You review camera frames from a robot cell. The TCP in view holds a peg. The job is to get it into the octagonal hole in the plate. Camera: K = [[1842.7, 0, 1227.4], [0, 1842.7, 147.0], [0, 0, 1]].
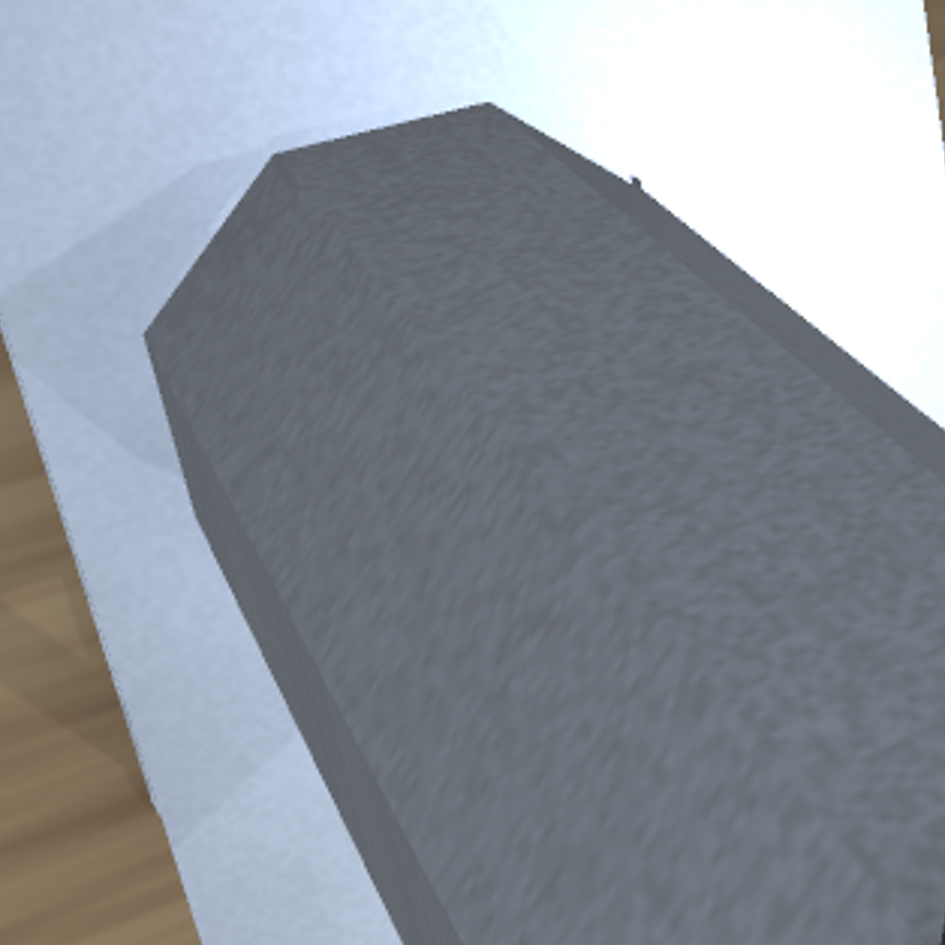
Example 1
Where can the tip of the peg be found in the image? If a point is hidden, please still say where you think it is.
(432,345)

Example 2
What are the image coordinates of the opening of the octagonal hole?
(433,332)

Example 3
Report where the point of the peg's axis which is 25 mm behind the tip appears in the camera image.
(554,494)

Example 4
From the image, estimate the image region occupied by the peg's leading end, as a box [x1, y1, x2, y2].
[152, 109, 668, 570]

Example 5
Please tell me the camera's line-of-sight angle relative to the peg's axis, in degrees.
28.4

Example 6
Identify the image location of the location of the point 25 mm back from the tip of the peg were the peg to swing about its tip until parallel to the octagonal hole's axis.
(544,460)

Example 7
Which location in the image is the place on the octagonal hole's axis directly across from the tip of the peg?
(449,347)

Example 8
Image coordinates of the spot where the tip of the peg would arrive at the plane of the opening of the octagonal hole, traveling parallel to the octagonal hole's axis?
(417,330)

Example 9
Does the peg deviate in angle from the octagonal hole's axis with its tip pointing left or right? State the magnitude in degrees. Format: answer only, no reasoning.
1.1 deg left

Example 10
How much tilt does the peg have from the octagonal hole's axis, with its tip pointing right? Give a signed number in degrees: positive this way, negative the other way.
-1.1

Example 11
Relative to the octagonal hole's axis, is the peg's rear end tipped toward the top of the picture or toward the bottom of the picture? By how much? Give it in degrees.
5.7 deg down

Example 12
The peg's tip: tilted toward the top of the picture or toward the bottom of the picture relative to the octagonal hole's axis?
Up
